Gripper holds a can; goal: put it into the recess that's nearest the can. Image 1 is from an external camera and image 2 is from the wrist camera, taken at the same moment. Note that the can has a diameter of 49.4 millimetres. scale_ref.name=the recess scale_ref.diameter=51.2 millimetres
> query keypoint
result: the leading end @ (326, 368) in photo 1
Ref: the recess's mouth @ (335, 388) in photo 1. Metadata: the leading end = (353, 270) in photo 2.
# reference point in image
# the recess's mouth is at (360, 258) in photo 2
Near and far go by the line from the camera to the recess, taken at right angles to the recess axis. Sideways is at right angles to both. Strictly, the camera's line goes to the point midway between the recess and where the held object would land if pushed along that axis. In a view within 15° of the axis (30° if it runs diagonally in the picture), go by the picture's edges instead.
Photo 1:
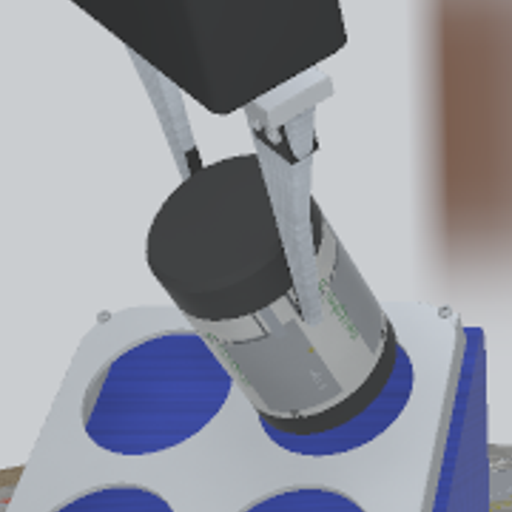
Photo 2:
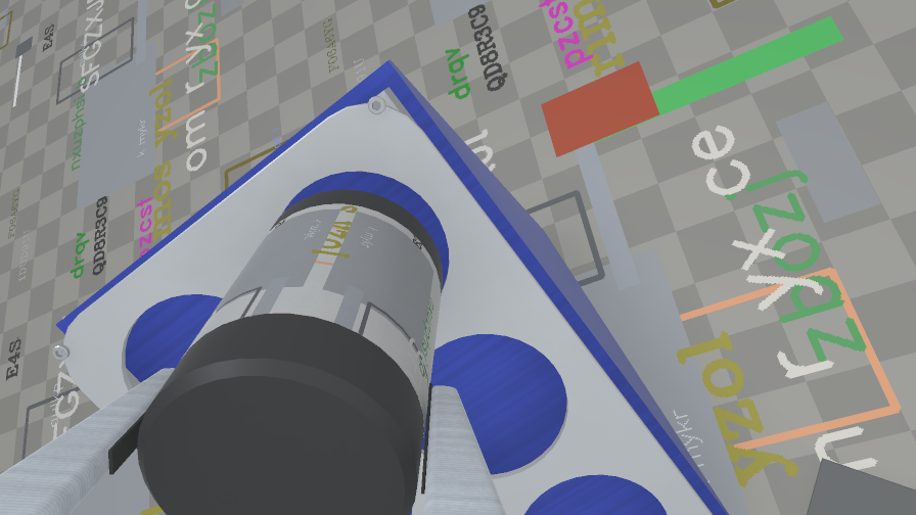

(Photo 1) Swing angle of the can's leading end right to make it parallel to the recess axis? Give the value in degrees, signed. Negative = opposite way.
-9.0
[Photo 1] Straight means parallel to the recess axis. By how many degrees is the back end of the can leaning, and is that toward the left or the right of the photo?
9.0°, toward the left.
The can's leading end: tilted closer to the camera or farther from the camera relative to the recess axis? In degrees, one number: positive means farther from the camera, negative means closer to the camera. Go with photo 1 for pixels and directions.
2.0
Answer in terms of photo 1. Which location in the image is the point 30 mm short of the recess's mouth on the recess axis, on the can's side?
(311, 326)
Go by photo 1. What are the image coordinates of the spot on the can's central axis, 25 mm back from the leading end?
(295, 323)
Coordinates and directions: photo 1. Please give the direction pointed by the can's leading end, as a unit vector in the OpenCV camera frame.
[0.31, 0.71, 0.64]
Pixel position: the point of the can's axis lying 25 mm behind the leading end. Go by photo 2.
(335, 319)
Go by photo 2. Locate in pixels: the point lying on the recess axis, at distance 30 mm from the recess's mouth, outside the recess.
(343, 296)
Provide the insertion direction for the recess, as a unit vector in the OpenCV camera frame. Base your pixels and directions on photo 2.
[0.01, -0.31, 0.95]
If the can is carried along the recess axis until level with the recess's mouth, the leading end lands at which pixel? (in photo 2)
(359, 259)
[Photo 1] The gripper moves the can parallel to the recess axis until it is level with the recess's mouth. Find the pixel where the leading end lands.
(333, 388)
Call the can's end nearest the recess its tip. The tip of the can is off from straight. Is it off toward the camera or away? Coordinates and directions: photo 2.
toward
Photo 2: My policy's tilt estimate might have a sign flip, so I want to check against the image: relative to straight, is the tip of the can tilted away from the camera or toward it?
The tip is tilted toward the camera.
